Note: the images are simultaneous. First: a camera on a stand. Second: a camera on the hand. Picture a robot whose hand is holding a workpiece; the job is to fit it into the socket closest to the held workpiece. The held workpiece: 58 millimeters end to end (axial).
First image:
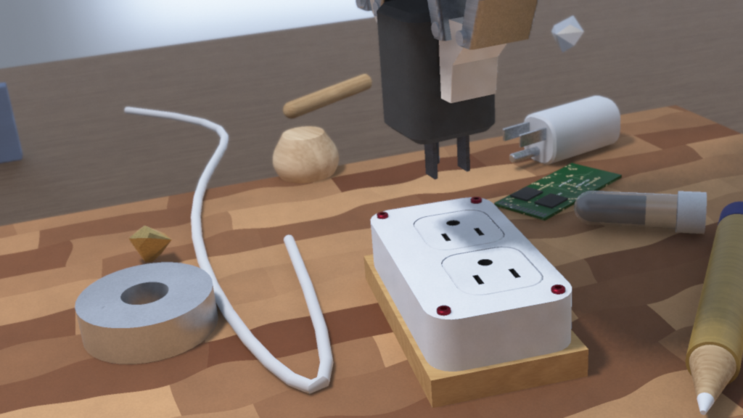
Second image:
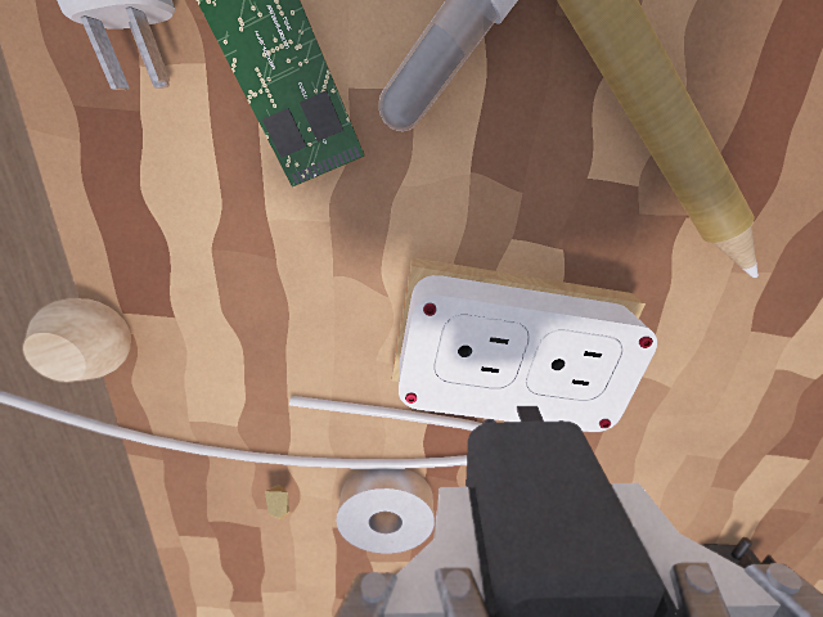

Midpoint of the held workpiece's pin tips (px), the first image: [441, 168]
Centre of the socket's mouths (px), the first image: [458, 229]
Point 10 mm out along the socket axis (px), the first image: [457, 204]
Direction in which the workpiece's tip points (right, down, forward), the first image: [0.07, 0.92, 0.40]
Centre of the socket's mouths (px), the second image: [480, 353]
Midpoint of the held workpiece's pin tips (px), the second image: [507, 423]
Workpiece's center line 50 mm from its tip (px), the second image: [560, 591]
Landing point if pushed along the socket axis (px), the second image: [492, 372]
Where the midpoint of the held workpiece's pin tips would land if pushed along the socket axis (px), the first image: [444, 238]
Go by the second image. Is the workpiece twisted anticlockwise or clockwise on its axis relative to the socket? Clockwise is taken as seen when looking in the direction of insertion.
Anticlockwise
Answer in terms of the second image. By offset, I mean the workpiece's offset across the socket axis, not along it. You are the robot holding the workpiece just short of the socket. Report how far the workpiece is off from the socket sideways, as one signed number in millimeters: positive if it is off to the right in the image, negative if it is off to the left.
+2 mm
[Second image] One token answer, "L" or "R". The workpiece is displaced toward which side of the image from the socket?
R
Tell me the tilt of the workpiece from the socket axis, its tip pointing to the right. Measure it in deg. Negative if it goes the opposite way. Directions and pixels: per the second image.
0
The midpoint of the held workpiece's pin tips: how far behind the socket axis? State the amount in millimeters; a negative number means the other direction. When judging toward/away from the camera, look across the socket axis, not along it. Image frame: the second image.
9
